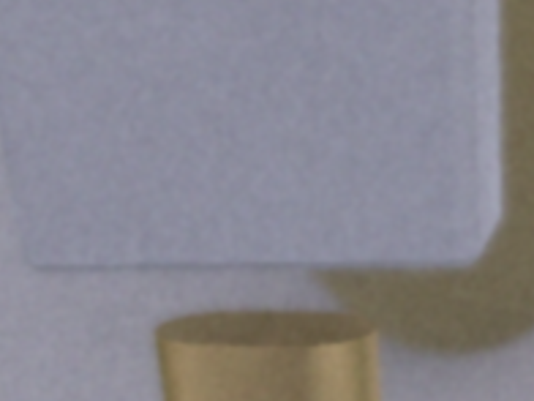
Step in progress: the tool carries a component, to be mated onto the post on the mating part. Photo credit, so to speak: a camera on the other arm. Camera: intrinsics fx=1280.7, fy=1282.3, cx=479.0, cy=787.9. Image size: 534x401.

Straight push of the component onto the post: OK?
No. Tilt the component's rear end 3 degrees towards the camera, pivoting on its leading end. Shift the component 1.0 mm left and 3.2 mm towards the camera. Then slide it straight on.
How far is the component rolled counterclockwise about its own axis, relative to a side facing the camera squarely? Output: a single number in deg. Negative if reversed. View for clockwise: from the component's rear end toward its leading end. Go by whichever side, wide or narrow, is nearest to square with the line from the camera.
-13
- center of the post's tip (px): (266, 327)
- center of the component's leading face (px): (284, 244)
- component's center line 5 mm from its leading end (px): (270, 99)
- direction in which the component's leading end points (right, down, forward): [0.02, 0.86, 0.51]
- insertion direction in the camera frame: [0.01, 0.83, 0.55]
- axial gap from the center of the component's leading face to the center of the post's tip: 2.3 mm
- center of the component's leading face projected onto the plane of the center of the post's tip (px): (289, 306)
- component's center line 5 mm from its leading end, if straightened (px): (271, 99)
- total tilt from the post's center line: 3 degrees
